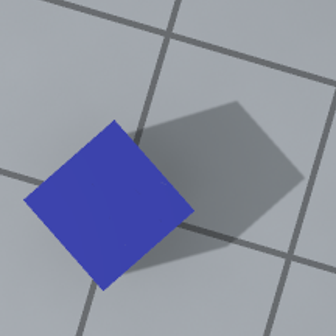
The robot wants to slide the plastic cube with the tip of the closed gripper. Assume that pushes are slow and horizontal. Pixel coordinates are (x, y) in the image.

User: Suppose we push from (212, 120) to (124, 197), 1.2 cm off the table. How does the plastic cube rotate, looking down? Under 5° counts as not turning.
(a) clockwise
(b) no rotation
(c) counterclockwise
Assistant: b
